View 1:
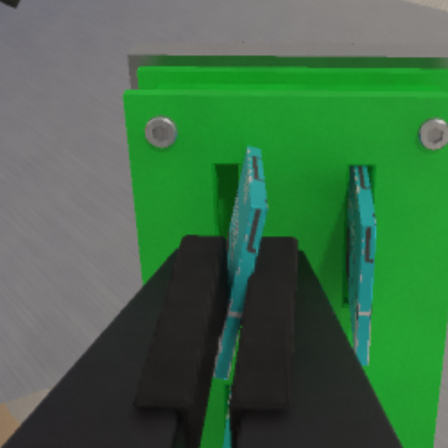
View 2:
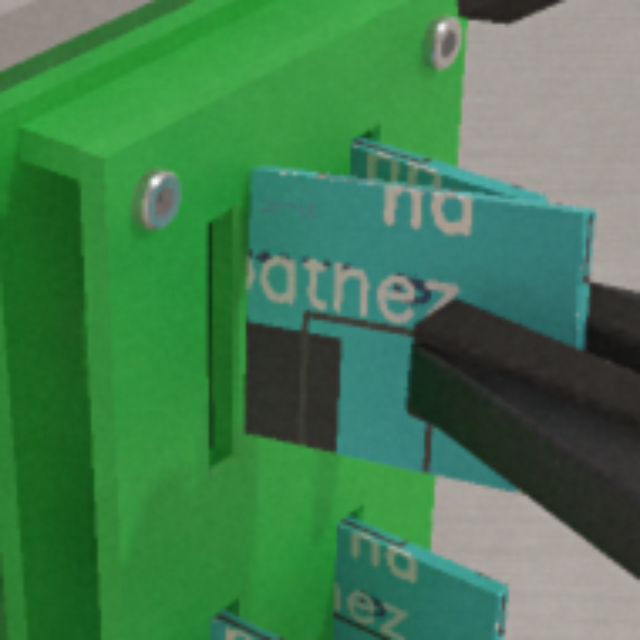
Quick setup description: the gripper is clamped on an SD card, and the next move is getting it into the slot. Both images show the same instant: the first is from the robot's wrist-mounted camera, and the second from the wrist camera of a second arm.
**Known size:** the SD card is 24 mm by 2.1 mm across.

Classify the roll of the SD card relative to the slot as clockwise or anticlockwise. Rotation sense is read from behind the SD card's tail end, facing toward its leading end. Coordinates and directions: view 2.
clockwise
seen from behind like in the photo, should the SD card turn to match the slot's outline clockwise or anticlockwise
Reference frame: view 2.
anticlockwise
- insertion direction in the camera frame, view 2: [-0.76, -0.37, 0.53]
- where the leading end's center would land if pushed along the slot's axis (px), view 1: [238, 214]
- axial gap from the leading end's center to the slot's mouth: 1.9 mm
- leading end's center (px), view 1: [237, 219]
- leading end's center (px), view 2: [252, 301]
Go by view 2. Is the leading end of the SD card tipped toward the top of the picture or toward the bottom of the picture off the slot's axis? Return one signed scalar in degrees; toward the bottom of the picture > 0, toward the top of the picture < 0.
9
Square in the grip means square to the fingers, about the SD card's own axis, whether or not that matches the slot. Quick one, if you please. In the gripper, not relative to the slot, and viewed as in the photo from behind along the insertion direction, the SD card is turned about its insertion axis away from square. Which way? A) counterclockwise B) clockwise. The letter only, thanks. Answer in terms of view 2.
B
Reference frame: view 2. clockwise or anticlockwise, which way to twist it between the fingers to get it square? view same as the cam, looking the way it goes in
anticlockwise
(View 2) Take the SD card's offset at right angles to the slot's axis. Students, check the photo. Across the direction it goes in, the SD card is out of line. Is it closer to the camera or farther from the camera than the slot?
Closer
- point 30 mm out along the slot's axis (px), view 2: [505, 457]
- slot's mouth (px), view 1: [229, 238]
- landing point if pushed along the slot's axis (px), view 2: [235, 295]
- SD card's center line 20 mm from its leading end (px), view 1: [238, 263]
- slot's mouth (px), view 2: [223, 346]
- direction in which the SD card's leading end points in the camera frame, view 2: [-0.79, -0.23, 0.56]
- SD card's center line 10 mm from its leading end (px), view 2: [347, 318]
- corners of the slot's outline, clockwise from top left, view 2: [210, 226], [236, 211], [236, 455], [212, 472]
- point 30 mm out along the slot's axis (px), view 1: [212, 339]
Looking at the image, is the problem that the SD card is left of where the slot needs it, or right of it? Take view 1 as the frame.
It's right of it.
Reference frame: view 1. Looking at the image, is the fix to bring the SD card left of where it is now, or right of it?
The fix is to bring it left.
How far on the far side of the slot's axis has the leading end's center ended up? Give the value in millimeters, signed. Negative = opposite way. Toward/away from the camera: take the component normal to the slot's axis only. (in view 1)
-4.7
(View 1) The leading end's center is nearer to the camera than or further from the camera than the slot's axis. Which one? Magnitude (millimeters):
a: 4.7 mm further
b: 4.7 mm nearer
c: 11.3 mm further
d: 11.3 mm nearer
b
